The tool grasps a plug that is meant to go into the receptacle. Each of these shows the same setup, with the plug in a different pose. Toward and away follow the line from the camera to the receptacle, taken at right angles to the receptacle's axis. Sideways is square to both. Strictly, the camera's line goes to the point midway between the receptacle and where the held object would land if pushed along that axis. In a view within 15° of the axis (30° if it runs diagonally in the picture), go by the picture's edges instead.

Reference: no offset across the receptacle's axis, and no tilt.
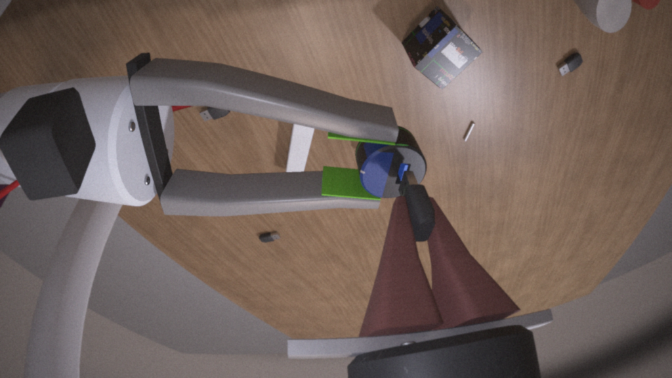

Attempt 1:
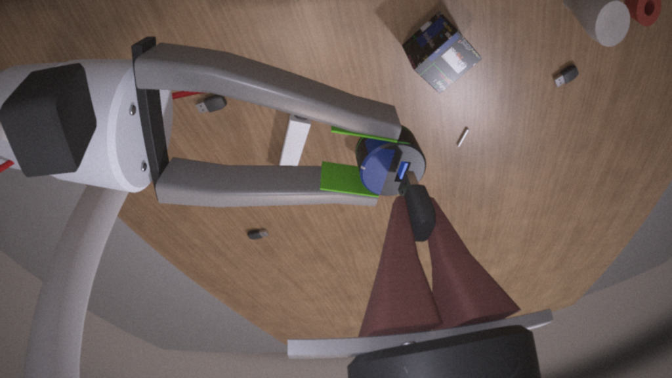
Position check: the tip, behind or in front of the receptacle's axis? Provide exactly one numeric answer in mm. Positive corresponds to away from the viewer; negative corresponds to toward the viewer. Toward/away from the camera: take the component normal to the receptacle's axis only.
0
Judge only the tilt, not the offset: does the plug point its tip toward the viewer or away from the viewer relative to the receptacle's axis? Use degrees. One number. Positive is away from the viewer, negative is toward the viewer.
-0.1

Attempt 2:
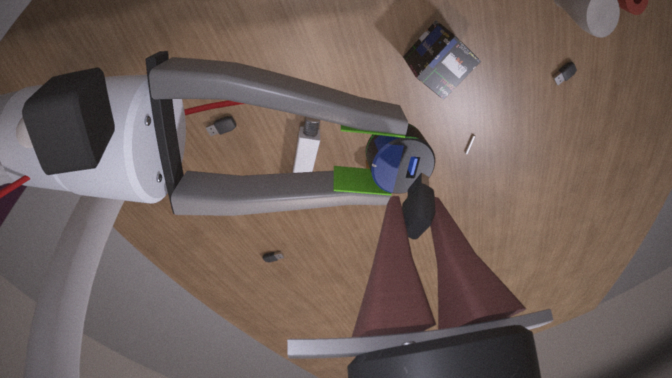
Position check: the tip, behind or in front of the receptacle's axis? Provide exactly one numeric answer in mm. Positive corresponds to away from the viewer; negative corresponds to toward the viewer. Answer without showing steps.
+2
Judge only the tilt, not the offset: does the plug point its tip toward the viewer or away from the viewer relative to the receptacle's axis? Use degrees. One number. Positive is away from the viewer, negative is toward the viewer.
+9.4

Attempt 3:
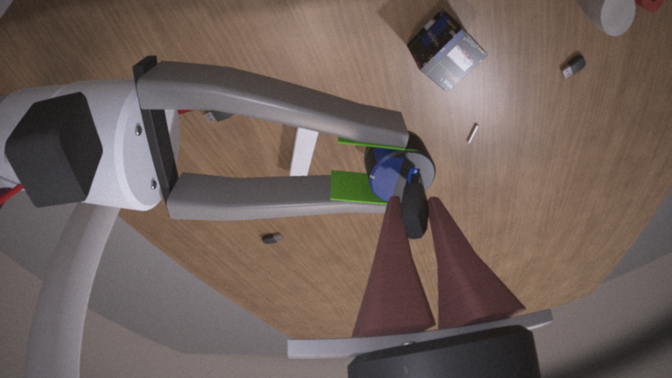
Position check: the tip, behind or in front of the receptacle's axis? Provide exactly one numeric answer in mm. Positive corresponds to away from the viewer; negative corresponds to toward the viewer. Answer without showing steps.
+1
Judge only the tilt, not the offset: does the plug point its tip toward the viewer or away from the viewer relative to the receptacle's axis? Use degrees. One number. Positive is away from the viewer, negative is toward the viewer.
+15.2

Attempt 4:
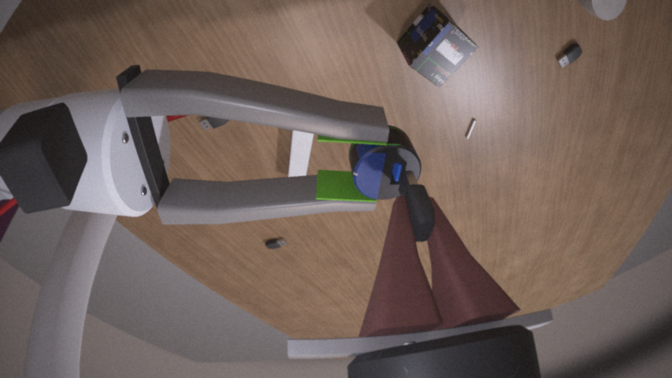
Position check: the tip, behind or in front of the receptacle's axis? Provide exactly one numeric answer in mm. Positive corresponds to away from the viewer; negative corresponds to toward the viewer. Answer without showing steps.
+3
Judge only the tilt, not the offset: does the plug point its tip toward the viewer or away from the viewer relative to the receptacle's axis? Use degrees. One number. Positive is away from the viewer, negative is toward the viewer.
-0.8

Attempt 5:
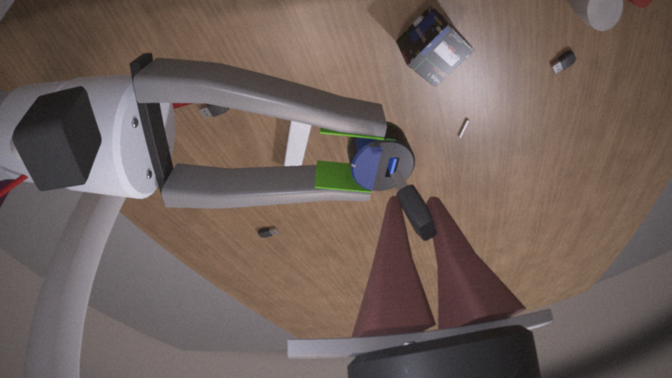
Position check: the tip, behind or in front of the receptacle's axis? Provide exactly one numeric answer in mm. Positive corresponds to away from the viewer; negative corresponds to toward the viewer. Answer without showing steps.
-3
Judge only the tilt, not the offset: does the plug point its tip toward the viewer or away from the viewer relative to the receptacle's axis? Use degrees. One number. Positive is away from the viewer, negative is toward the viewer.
-5.1

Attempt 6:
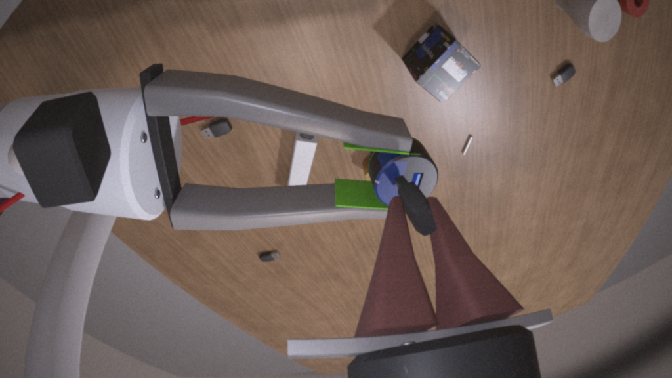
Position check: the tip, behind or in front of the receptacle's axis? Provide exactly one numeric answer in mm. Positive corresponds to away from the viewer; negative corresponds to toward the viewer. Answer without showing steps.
-5
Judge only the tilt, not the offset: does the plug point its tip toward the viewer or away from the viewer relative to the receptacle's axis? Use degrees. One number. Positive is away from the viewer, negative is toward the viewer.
+9.4

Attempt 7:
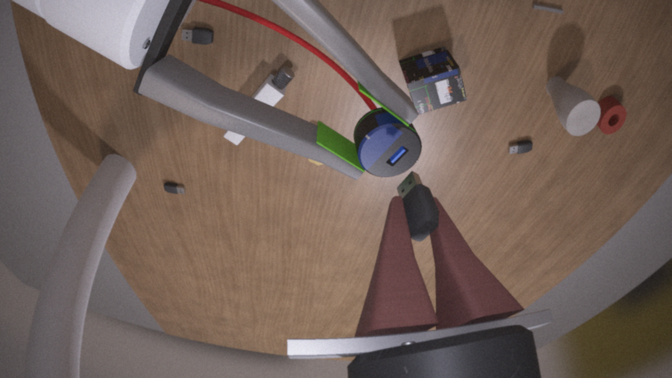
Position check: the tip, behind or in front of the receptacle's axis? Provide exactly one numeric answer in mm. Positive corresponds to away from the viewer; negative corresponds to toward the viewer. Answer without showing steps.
+2
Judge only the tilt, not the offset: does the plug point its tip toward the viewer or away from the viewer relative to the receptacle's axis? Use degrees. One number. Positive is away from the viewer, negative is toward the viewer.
+2.2
